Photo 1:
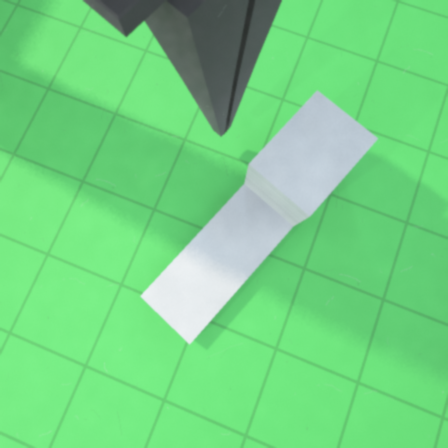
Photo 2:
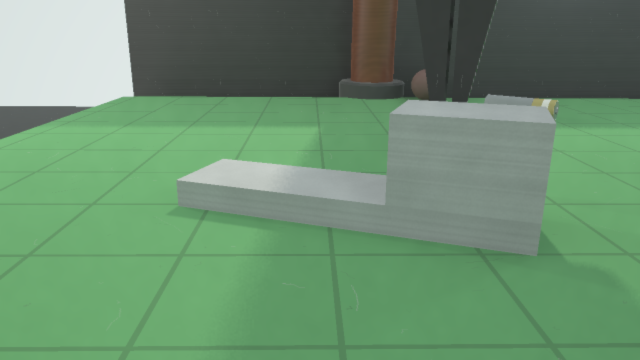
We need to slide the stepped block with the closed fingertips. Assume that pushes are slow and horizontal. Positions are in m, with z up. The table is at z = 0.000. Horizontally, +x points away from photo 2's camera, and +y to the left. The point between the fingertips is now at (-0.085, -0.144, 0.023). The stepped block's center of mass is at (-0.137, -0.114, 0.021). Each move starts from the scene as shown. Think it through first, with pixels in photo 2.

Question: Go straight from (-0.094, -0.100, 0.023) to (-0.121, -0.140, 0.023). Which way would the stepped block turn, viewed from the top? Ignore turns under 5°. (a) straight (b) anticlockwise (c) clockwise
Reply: Center of mass: (407, 177)
Path: (368, 149) to (454, 162)
Looking along the push, its line passes 0.028 m left of the center of mass.
The fingertip meets that side 75° from head-on, so it slides along it, and the force ends up near the center of mass.
Answer: a

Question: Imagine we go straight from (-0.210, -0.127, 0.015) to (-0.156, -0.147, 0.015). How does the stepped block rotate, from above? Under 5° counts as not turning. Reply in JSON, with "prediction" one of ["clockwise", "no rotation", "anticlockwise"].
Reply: Center of mass: (407, 177)
Path: (487, 258) to (490, 202)
Looking along the push, its line passes 0.037 m right of the center of mass.
Pushing on the right turns it counterclockwise.
Answer: {"prediction": "anticlockwise"}

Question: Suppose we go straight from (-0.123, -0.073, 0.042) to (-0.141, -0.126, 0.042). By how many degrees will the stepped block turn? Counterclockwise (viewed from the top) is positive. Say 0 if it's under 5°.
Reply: Center of mass: (407, 177)
Path: (320, 125) to (440, 134)
The line of the push goes through the center of mass.
That leaves almost no lever to turn it.
Answer: 0
